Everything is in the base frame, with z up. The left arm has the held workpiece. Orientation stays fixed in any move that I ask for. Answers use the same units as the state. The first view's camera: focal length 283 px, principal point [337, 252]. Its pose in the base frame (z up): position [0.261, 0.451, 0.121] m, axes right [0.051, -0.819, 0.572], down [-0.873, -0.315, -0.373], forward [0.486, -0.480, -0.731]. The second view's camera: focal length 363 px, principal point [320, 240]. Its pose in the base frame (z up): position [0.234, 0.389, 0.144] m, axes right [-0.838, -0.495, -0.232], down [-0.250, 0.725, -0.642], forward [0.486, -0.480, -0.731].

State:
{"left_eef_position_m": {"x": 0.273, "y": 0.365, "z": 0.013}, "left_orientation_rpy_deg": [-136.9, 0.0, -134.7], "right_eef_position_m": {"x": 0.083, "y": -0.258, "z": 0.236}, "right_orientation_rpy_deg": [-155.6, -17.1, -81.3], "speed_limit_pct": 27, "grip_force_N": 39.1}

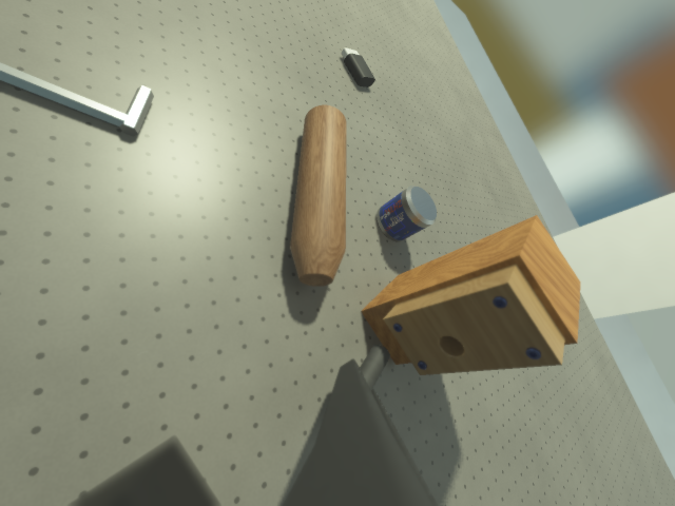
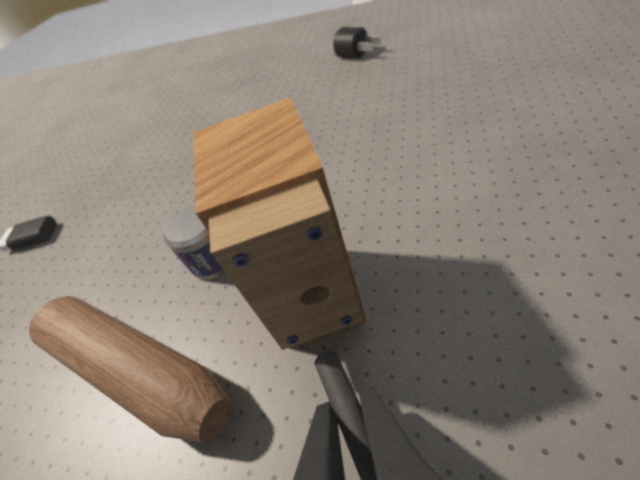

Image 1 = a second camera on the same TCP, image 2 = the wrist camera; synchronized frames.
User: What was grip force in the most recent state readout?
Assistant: 39.1 N
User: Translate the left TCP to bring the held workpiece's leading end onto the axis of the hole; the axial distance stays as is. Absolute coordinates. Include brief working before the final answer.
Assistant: Now at {"x": 0.273, "y": 0.365, "z": 0.013}
Move by {"x": -0.004, "y": -0.004, "z": 0.033}
x: 0.273 - 0.004 = 0.269
y: 0.365 - 0.004 = 0.361
z: 0.013 + 0.033 = 0.046
Final answer: {"x": 0.269, "y": 0.361, "z": 0.046}
